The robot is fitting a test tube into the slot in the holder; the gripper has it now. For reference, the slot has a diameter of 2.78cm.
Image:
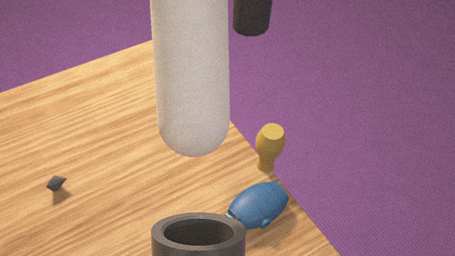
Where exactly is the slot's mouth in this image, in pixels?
(198, 228)
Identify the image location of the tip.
(195, 156)
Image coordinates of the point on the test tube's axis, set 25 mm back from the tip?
(192, 88)
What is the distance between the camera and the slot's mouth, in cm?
14.1 cm
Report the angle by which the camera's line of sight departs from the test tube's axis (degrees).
81
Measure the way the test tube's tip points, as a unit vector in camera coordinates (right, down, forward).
[0.04, 0.98, 0.20]
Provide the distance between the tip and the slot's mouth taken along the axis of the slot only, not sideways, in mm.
29
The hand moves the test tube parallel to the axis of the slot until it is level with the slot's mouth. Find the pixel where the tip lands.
(195, 227)
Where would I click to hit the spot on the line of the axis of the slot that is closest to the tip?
(198, 157)
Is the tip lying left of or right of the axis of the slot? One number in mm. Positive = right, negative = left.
-1
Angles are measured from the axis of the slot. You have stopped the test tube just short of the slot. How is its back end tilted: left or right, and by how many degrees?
Left, 2°
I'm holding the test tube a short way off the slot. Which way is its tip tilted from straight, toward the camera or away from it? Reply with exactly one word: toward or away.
toward
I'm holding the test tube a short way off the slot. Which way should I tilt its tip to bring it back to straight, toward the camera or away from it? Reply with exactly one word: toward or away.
away
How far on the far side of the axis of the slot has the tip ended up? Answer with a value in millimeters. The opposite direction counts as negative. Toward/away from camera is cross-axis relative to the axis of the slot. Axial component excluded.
2
